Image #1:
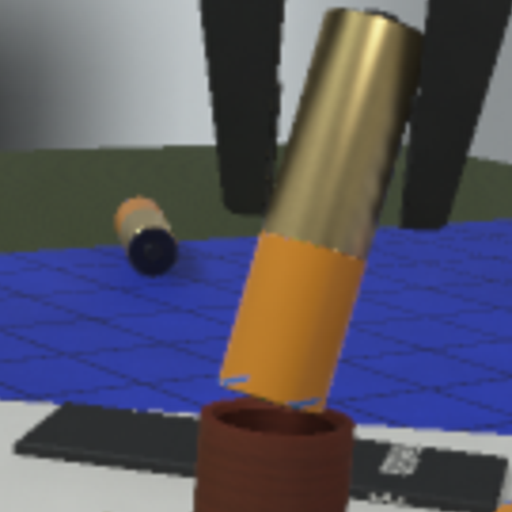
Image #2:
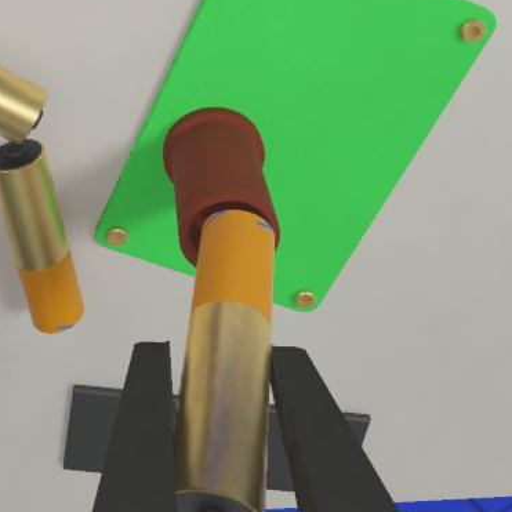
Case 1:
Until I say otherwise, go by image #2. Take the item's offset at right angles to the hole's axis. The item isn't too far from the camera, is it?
No, it isn't.
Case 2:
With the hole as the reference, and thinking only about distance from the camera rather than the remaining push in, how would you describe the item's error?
Closer to the camera than the target
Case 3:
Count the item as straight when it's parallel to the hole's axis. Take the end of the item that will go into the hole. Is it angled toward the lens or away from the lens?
Toward the lens
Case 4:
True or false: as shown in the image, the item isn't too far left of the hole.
True
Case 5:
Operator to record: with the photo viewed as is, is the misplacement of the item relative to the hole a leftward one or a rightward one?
Rightward
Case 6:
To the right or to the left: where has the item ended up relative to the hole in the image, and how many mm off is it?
To the right, 1.9 mm
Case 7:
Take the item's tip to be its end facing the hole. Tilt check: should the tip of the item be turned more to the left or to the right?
left
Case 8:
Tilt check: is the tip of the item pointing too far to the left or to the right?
right
